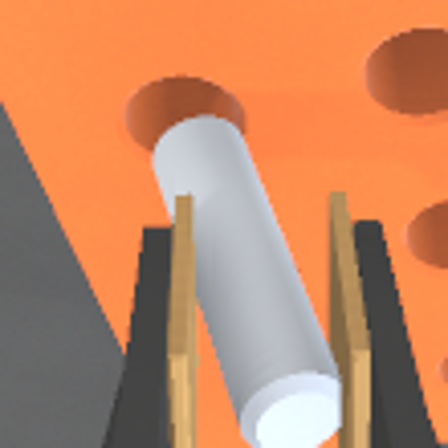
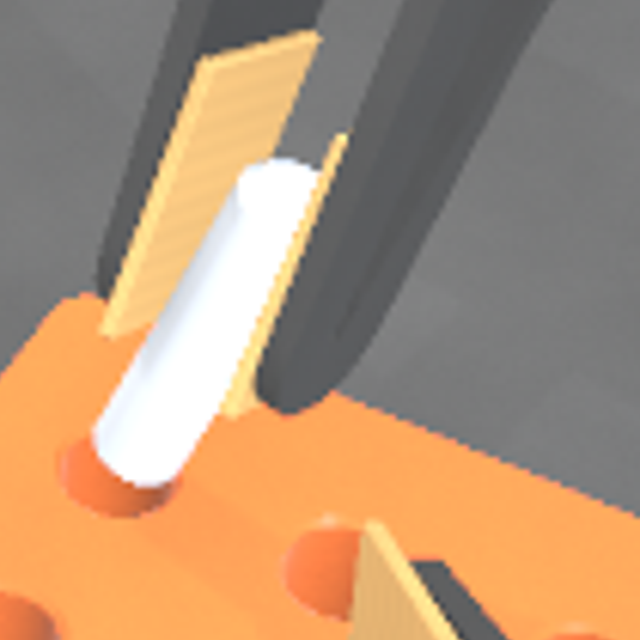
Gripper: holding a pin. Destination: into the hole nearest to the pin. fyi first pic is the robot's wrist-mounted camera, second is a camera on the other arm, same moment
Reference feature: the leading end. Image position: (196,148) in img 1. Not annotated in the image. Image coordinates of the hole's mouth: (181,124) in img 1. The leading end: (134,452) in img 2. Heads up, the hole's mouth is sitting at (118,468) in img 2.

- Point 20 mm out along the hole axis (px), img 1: (180,272)
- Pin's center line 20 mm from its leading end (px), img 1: (244,277)
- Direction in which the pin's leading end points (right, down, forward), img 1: [-0.24, -0.62, 0.75]
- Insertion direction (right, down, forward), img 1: [-0.02, -0.73, 0.68]
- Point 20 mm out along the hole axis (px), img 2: (139,333)
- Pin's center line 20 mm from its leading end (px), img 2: (210,329)
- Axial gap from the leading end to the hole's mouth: 3.6 mm
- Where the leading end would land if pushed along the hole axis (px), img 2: (130,475)
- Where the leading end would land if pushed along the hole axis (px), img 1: (196,123)
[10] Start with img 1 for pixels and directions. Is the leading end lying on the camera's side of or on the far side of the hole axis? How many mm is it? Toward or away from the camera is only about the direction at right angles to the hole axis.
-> 0.2 mm to the camera's side
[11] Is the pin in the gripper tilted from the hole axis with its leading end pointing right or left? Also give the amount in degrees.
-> 13 degrees left
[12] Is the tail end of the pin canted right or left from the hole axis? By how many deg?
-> 13 degrees right
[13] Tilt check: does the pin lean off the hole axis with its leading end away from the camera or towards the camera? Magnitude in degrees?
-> 8 degrees away
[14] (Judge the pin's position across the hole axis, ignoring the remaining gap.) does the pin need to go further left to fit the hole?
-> yes
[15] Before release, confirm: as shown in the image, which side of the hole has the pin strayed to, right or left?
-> Right
